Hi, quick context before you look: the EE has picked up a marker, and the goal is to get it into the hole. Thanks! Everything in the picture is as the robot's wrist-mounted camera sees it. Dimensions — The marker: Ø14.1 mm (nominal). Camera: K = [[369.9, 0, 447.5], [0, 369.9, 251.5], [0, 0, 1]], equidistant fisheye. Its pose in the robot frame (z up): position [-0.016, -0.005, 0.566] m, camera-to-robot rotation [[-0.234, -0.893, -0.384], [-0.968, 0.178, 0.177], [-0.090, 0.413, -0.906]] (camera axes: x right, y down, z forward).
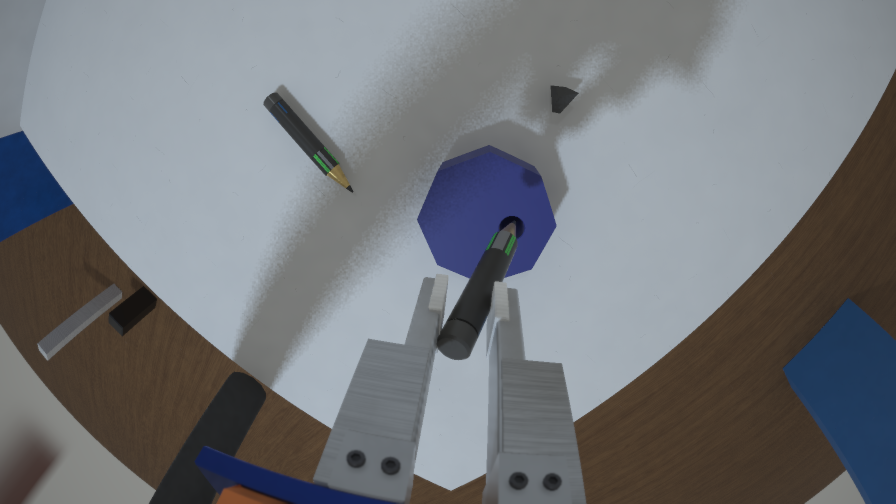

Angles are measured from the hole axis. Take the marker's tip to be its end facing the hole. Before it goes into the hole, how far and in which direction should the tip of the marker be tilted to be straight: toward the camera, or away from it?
6.3° away from the camera

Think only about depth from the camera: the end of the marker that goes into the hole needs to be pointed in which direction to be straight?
Away from the camera

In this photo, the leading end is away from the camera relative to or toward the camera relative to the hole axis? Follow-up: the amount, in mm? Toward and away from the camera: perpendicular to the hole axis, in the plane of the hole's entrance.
14 mm toward

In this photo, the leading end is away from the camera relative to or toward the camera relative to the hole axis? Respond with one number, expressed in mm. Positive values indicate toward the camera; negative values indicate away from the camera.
14

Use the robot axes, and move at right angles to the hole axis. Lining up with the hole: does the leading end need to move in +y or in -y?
+y

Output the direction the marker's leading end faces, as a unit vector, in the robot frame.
[0.11, -0.32, -0.94]

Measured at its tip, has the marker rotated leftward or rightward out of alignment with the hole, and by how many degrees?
Rightward, 18.9°

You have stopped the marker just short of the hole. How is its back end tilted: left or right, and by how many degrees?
Left, 18.9°

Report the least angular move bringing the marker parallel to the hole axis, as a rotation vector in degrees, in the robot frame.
[19, 7, 0]

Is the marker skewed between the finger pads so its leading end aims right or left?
right
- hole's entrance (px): x=511, y=228
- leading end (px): x=514, y=221
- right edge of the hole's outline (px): x=524, y=225
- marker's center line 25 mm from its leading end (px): x=503, y=244
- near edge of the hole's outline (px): x=509, y=216
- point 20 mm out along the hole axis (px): x=514, y=239
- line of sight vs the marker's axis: 32.0°
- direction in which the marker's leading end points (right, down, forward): [0.37, -0.55, 0.75]
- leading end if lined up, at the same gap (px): x=514, y=244
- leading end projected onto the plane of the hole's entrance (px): x=511, y=207
